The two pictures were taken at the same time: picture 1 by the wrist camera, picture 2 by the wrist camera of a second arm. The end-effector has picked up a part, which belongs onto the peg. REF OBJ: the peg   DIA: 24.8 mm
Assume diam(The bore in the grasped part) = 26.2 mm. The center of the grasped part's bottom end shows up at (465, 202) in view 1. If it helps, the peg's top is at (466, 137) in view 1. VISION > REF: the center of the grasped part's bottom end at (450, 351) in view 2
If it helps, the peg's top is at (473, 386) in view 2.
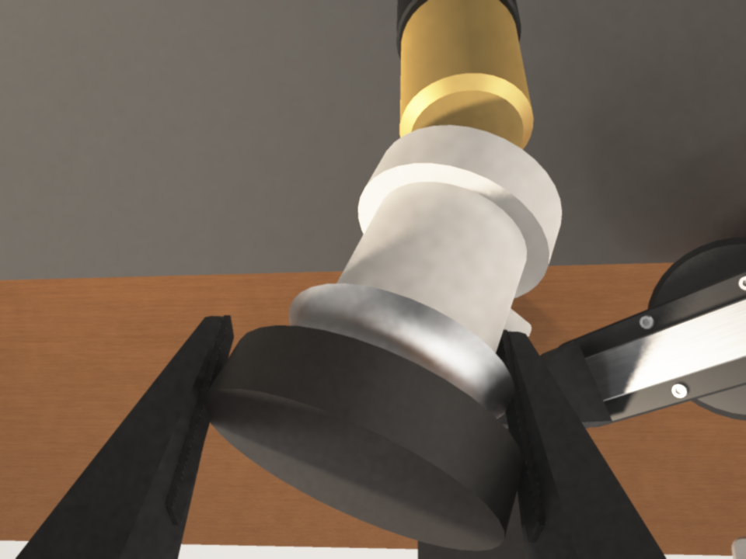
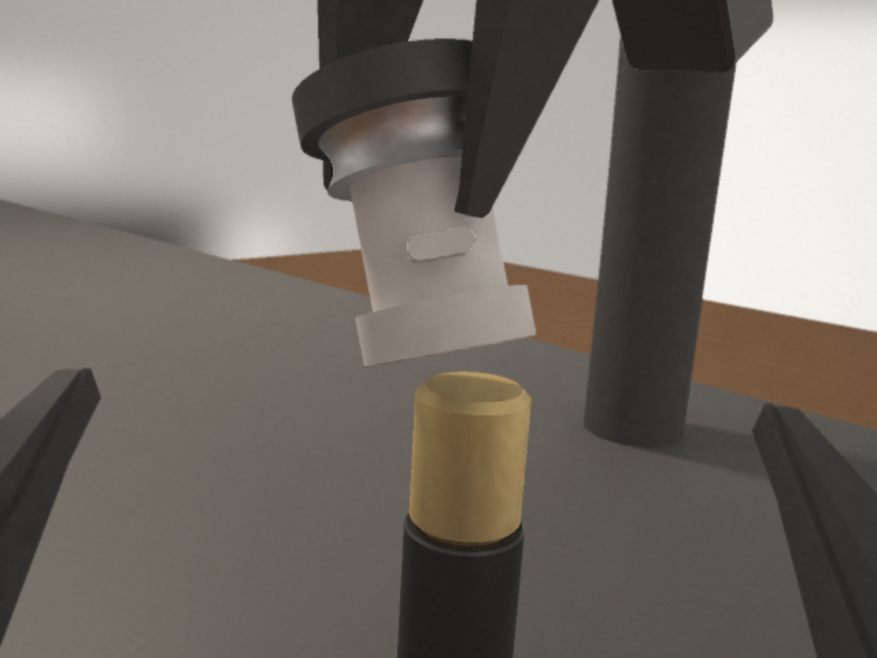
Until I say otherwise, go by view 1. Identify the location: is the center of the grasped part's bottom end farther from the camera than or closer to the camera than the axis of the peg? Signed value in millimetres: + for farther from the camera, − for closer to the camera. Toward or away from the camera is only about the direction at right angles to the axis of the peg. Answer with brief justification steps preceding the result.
View 1: leading end at (465, 202), peg at (466, 137)
View 2: leading end at (450, 351), peg at (473, 386)
Let g be the gap along the axis, d the offset away from view 1's camera, and s the offset to the right in view 1
s ≈ -1.1 mm
In view 1 it looks 11.7 mm out along the axis: 0.65 g + 0.76 d + 0.01 s = 11.7
In view 2 it looks 6.7 mm out along the axis: 0.95 g - 0.25 d - 0.17 s = 6.7
Solving: g = 8.9 mm, d = 7.8 mm
Final answer: 7.8
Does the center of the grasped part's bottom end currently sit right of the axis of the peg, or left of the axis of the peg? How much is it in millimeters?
left, 1.1 mm
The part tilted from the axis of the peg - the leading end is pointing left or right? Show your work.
Leading end at (465, 202)
50 mm back along its center line: (360, 442)
If it were straight, that would be at (486, 467)
The difference has a component of 123.2 px left
At about 7.14 px/mm, that's 123.2 / 7.14 = 17.3 mm
Its rear end leans asin(17.3 / 50) = 20° that way, so its leading end points right
Final answer: right
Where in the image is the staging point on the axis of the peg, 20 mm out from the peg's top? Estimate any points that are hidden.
(473, 217)
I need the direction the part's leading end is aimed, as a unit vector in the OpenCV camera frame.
[0.38, -0.76, 0.53]
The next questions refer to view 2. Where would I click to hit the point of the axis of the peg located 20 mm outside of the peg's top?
(480, 294)
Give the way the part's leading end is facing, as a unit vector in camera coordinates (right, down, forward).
[0.19, 0.98, -0.02]
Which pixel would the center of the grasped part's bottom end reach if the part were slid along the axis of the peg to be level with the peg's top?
(447, 392)
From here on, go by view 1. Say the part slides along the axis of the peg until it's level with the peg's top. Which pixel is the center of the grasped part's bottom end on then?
(463, 169)
